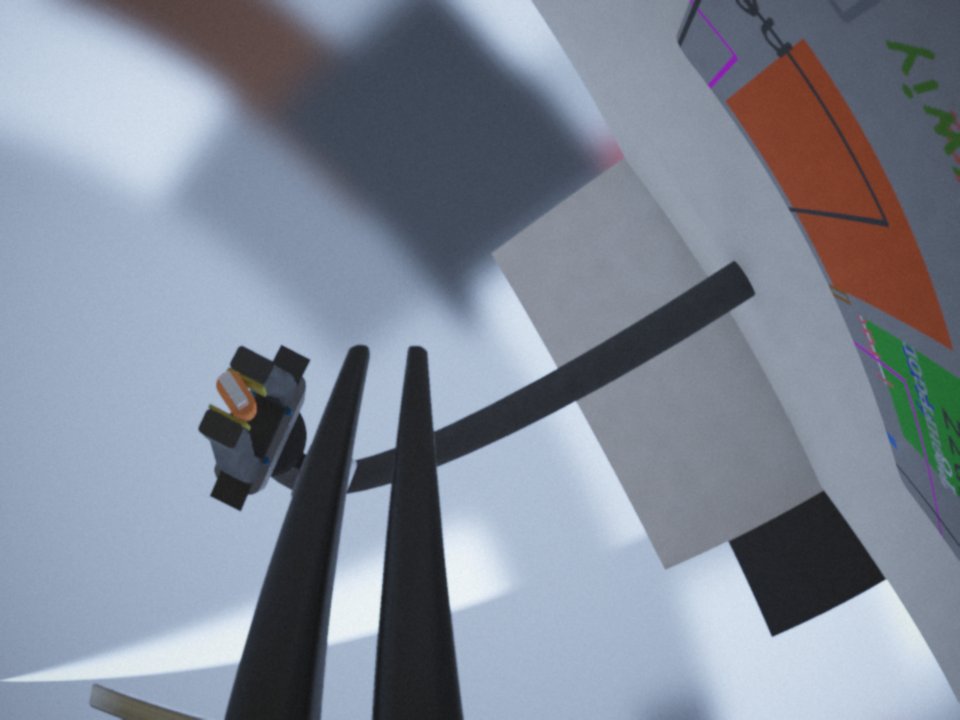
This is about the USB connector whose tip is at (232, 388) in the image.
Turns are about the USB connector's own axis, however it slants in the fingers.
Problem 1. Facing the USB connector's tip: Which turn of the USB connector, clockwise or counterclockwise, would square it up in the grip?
counterclockwise
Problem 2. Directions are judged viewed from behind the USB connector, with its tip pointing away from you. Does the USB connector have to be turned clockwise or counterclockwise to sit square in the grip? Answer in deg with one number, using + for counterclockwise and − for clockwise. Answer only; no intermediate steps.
-29
